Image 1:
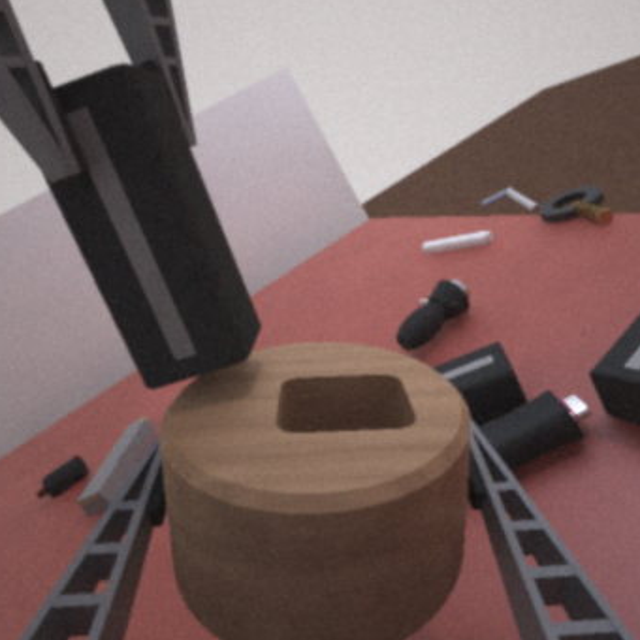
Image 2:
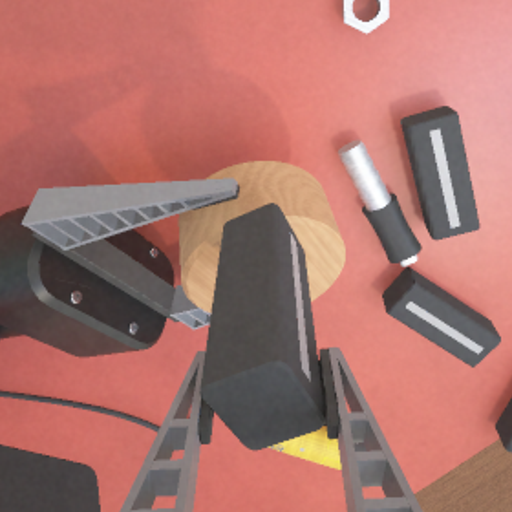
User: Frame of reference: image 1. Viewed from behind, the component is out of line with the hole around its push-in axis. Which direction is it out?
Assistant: Clockwise
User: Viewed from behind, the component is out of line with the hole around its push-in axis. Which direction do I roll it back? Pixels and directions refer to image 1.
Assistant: Counterclockwise
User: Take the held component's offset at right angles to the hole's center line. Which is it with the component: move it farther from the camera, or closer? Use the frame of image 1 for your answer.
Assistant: Move it closer to the camera, 16.7 mm.
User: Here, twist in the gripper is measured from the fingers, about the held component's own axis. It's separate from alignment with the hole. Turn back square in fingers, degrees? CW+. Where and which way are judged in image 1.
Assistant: +26°
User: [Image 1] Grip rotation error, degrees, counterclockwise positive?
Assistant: +26°
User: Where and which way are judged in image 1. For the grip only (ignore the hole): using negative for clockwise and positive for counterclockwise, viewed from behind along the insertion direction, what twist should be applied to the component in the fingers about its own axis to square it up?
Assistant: -26°
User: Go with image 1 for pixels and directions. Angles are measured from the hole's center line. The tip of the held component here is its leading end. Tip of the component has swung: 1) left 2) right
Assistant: 2
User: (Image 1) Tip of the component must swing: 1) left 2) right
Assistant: 1
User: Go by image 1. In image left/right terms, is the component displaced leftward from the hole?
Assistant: Yes
